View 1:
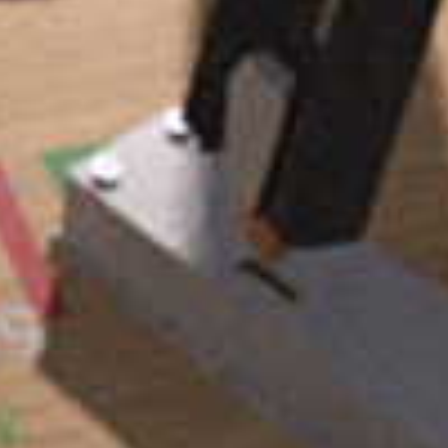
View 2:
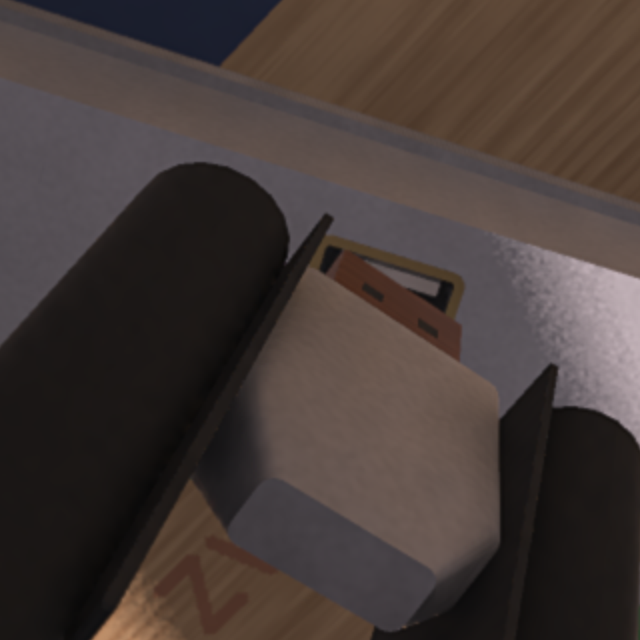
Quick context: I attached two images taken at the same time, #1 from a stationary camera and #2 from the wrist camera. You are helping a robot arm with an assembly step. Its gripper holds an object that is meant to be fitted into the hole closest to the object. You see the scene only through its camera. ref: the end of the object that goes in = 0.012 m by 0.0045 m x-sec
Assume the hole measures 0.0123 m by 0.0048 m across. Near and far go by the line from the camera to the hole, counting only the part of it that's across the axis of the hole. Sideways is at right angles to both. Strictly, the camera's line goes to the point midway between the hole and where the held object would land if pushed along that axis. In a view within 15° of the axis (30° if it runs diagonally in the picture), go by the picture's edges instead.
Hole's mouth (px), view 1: (267, 282)
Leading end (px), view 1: (260, 241)
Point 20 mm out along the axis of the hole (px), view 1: (283, 199)
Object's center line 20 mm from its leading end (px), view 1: (267, 157)
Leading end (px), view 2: (389, 307)
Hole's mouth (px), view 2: (384, 286)
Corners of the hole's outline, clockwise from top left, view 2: (326, 243), (455, 283), (440, 328), (312, 290)
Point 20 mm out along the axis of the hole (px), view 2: (345, 382)
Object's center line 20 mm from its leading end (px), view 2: (367, 408)
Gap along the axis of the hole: 0.0107 m
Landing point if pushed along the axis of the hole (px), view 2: (406, 262)
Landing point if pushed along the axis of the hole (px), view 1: (252, 285)
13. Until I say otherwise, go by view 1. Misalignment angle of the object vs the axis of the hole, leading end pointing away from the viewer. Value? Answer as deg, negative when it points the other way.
1.4
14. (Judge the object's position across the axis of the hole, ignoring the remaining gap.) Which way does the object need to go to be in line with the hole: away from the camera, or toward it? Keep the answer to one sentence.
It needs to go away from the camera.
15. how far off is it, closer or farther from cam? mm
closer, 1.8 mm
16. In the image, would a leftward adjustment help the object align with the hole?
No
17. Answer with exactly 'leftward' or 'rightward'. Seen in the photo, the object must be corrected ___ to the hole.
rightward
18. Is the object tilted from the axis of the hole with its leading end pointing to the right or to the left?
Right
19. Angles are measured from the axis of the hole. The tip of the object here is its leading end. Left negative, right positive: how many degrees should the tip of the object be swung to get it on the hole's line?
-4.4°
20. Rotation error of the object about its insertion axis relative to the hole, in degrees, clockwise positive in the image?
+18.2
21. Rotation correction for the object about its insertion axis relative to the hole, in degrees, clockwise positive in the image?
-18.2
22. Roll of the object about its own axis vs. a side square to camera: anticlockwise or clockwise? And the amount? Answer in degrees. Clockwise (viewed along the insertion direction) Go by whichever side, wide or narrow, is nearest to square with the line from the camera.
34.8° anticlockwise
